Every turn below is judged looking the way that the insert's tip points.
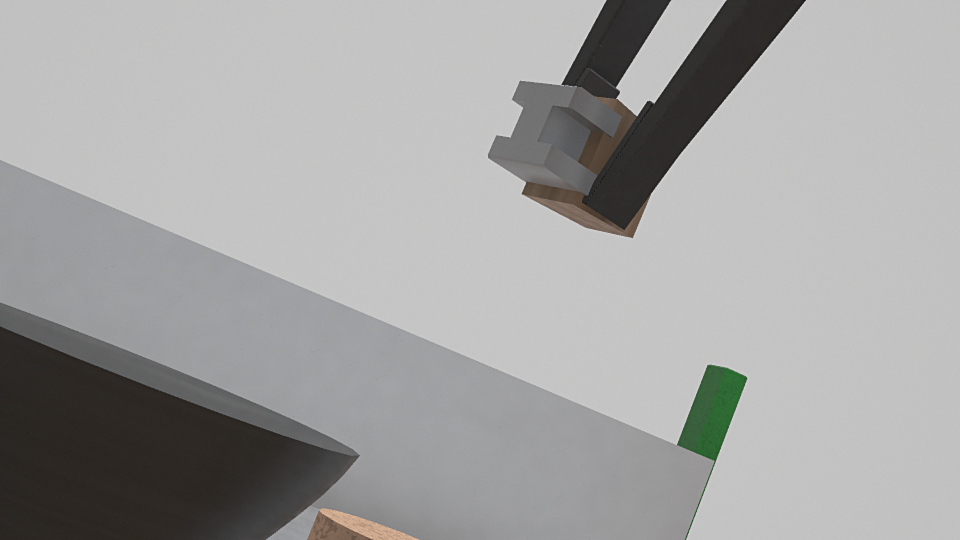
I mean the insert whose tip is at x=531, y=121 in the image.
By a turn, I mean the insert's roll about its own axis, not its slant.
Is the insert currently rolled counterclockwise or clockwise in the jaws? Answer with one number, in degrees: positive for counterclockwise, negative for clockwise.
-16
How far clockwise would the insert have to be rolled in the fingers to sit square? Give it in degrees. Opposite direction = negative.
-16
